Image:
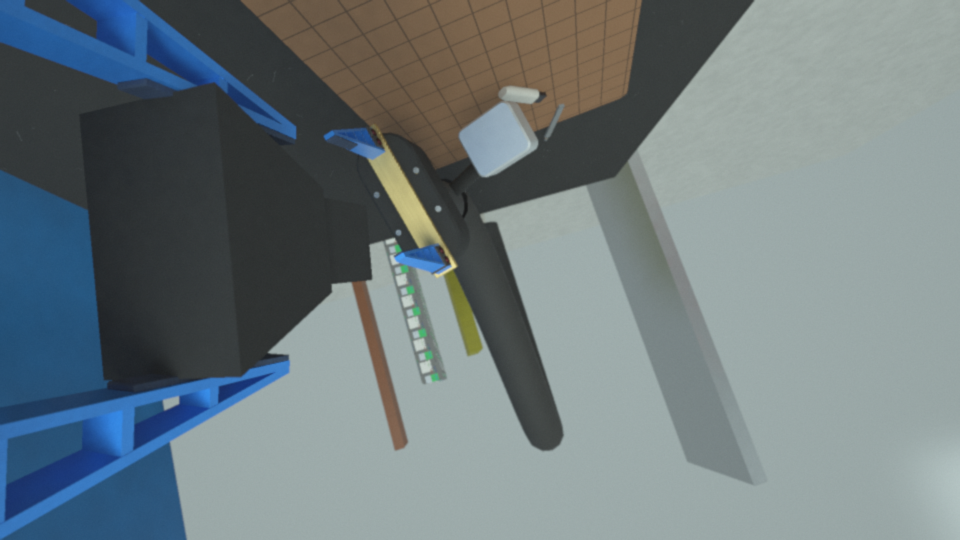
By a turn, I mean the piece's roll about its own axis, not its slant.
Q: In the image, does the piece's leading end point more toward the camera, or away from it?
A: Away
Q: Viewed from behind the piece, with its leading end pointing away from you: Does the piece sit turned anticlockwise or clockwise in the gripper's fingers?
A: Anticlockwise
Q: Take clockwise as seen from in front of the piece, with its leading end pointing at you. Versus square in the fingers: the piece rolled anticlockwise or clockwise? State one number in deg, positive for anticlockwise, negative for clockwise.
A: -5
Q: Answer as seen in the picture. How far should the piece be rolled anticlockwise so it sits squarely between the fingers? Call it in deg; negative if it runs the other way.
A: -5
